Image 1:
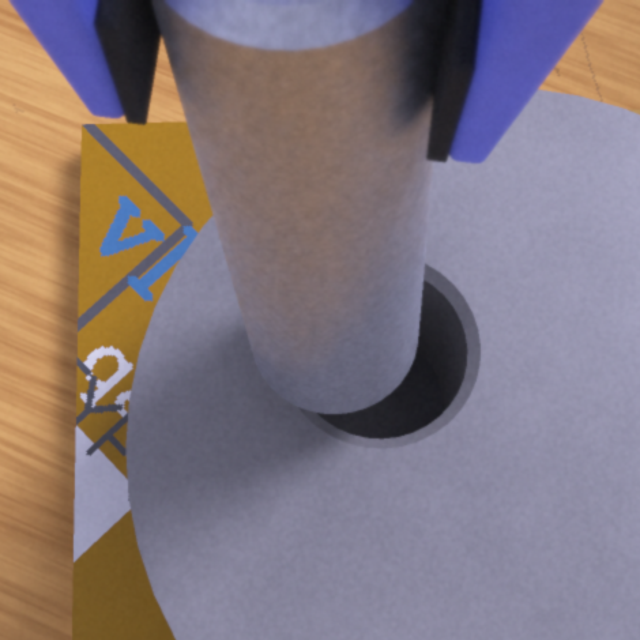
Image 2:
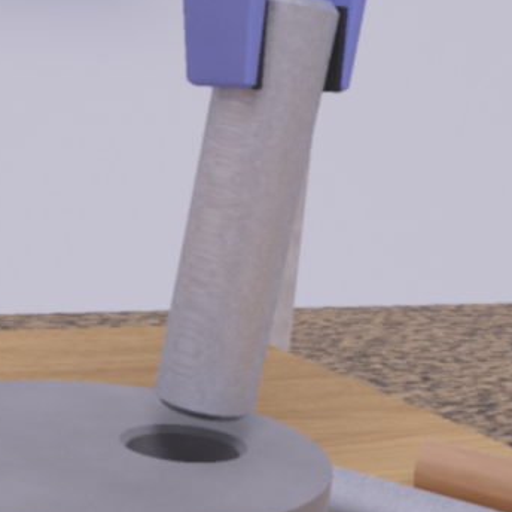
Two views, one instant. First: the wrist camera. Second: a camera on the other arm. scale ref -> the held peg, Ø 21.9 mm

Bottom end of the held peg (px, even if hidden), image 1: (334, 339)
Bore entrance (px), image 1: (379, 348)
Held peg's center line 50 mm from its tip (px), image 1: (317, 157)
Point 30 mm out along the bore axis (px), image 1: (392, 283)
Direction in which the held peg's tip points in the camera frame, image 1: [0.06, 0.32, 0.95]
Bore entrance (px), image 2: (183, 442)
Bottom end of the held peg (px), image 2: (202, 407)
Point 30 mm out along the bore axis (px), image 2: (195, 305)
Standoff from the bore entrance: 6.7 mm
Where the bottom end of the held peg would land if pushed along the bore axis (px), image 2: (199, 437)
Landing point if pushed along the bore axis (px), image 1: (333, 351)
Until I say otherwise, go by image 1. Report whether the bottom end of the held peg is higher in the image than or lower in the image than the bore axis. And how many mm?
Lower, 0.4 mm
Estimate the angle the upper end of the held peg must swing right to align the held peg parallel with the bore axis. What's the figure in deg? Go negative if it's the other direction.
3
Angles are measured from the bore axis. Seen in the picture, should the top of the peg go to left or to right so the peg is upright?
right
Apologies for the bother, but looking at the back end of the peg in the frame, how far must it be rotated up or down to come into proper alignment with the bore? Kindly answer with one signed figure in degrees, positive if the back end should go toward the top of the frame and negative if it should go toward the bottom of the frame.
-5°
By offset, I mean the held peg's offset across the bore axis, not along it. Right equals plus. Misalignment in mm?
-6.3 mm
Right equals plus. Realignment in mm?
6.3 mm
